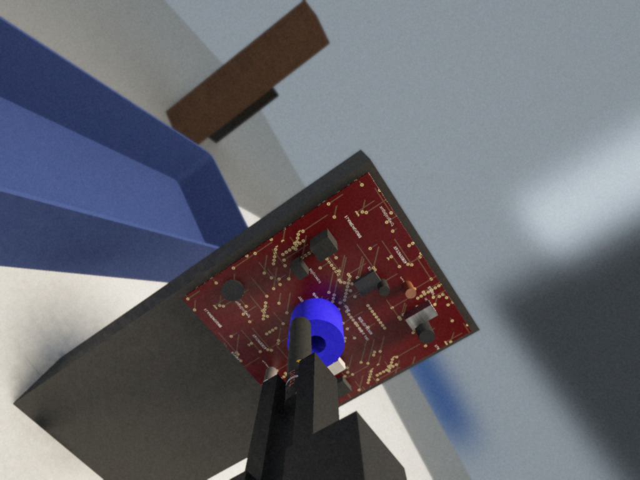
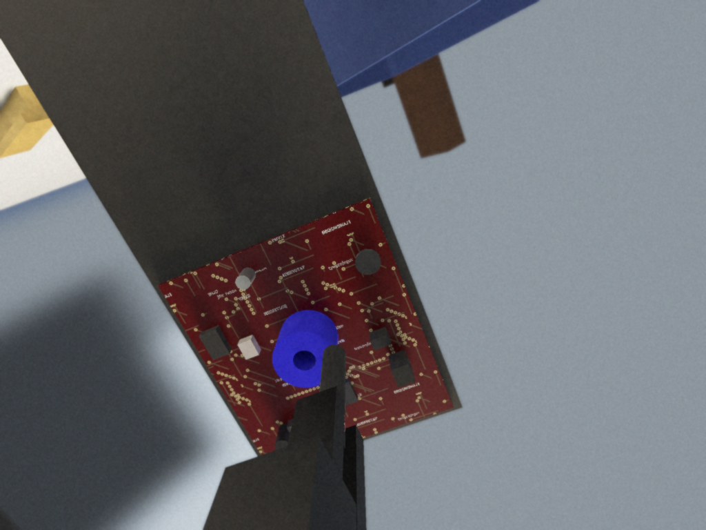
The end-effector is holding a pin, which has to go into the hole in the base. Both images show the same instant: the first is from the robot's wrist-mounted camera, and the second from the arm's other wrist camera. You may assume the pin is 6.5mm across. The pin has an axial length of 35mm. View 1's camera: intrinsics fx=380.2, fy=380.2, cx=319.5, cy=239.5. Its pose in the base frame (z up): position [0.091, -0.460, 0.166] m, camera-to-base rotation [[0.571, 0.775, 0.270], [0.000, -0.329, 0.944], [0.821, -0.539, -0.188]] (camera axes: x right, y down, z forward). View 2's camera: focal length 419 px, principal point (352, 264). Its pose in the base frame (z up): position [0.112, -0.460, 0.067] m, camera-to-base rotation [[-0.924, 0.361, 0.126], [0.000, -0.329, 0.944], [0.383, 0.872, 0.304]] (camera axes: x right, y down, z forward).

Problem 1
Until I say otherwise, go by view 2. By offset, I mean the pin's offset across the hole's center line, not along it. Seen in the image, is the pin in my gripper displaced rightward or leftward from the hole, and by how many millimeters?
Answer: Rightward, 8.3 mm
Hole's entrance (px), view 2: (304, 360)
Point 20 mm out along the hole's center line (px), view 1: (315, 386)
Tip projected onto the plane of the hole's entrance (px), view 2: (334, 351)
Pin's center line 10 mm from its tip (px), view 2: (333, 375)
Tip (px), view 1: (300, 325)
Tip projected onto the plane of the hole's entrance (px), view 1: (300, 323)
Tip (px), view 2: (334, 354)
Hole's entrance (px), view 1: (315, 344)
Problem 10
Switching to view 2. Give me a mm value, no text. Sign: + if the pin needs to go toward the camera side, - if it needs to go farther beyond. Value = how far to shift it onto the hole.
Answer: -4.2
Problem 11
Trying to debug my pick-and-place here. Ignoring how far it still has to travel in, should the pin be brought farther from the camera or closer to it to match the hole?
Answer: Farther
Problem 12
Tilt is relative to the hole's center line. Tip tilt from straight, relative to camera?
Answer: 2° toward the camera.
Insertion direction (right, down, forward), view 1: [0.00, -0.33, 0.94]
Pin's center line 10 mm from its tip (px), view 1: (300, 343)
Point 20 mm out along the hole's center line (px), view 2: (295, 404)
